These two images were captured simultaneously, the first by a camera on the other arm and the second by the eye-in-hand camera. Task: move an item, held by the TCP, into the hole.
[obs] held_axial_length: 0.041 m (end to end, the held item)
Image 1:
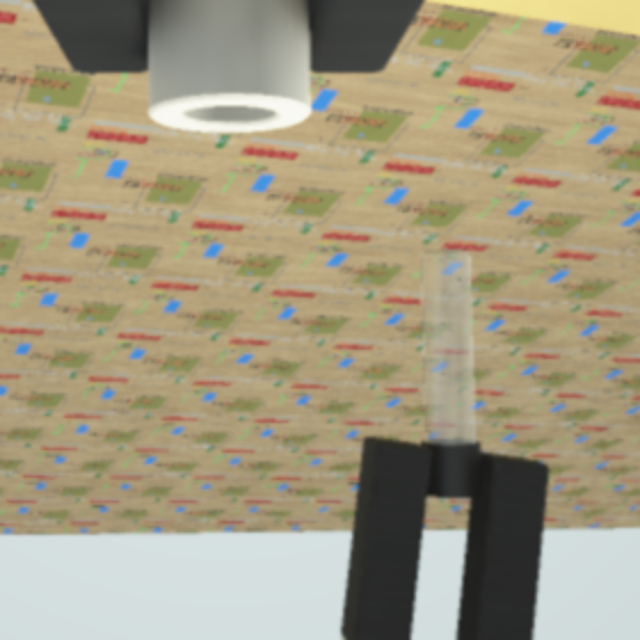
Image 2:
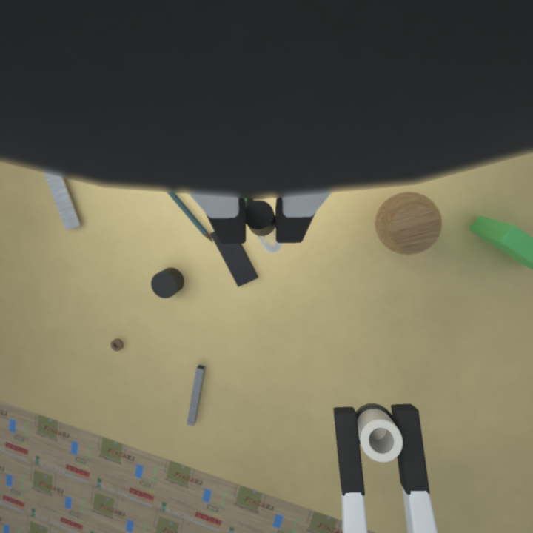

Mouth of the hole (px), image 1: [229, 116]
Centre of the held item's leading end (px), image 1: [445, 251]
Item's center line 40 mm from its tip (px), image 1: [451, 486]
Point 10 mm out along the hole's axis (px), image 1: [230, 212]
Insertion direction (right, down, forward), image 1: [-0.01, -0.99, 0.16]
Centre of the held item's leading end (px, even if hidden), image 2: [272, 243]
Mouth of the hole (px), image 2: [381, 440]
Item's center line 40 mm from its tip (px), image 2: [259, 216]
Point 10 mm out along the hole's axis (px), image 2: [386, 449]
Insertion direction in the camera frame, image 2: [0.13, 0.14, 0.98]
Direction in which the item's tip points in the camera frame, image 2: [0.13, 0.17, 0.98]
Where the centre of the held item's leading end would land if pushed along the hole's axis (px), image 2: [274, 246]
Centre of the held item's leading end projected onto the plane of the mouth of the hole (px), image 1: [444, 217]
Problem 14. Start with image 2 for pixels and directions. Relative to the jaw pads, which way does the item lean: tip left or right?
Right
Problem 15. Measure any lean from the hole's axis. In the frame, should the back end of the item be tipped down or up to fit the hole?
down
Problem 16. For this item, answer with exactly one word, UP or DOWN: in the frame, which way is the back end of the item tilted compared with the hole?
UP
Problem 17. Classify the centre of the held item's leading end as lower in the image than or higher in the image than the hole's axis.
Higher
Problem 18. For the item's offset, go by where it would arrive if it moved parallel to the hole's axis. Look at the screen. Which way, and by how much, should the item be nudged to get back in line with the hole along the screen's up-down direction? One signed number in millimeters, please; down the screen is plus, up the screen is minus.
+82.0 mm
